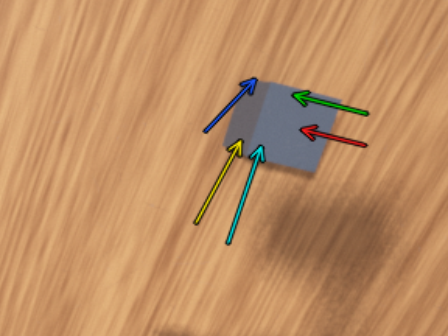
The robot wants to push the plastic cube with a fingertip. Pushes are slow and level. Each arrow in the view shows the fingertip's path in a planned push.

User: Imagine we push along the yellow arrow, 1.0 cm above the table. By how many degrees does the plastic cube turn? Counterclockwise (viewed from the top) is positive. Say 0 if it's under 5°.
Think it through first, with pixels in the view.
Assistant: The push goes from [196, 222] to [240, 141].
In the view, it goes mostly up.
The center of mass is at [277, 124]. Projected to the push's height, it's at [272, 123].
The push's line passes left of the center of mass.
Pushing up, left of the center of mass, turns it clockwise.
Answer: -6
